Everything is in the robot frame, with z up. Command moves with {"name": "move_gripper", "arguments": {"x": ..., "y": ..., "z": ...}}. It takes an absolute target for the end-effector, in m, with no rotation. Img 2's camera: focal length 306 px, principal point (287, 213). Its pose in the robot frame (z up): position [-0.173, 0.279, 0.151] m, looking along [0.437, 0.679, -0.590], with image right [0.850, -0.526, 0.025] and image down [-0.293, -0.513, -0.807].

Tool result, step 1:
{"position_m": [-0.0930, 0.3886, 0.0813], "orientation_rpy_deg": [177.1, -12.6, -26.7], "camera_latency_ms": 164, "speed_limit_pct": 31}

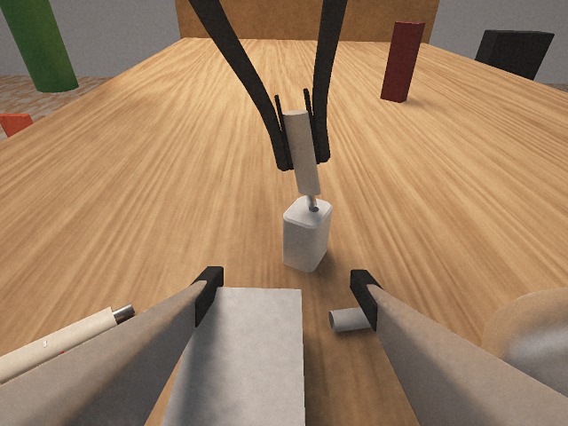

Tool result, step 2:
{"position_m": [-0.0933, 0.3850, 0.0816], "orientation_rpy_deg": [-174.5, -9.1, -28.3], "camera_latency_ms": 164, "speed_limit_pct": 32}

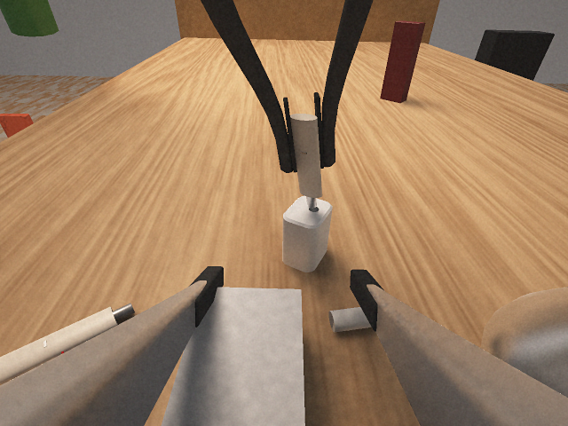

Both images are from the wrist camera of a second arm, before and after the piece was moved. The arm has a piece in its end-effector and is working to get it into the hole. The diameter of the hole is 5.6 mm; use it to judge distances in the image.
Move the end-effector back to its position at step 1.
{"name": "move_gripper", "arguments": {"x": -0.0930, "y": 0.3886, "z": 0.0813}}
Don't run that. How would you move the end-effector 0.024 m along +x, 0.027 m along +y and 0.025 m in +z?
{"name": "move_gripper", "arguments": {"x": -0.0693, "y": 0.4120, "z": 0.1066}}
